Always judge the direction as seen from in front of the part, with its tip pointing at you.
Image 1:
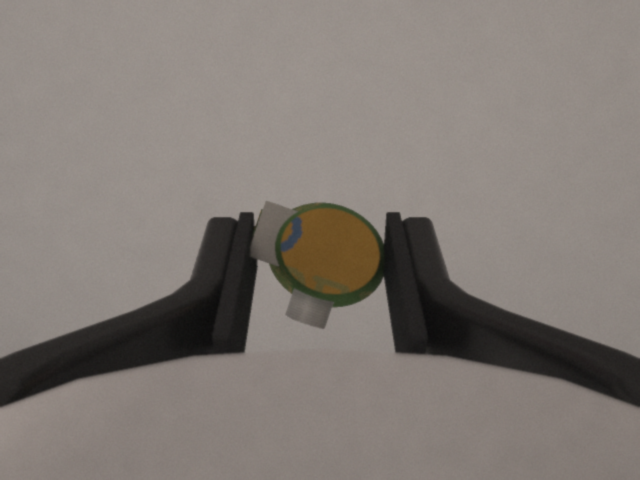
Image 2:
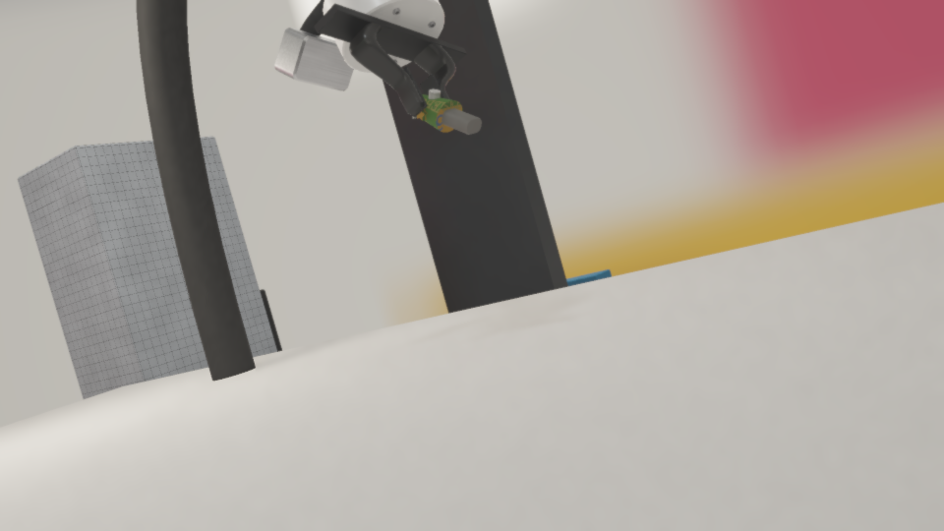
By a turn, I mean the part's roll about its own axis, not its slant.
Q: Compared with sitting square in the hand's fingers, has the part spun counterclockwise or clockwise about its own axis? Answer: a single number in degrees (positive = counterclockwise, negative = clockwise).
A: 19
